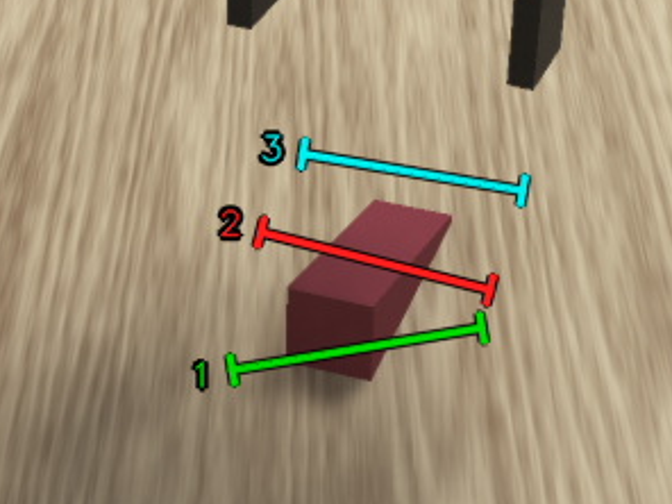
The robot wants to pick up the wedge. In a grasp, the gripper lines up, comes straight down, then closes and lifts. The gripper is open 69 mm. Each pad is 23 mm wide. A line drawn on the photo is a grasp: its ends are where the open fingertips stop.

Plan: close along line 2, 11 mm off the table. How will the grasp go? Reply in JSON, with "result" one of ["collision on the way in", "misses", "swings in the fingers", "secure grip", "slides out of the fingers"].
{"result": "secure grip"}
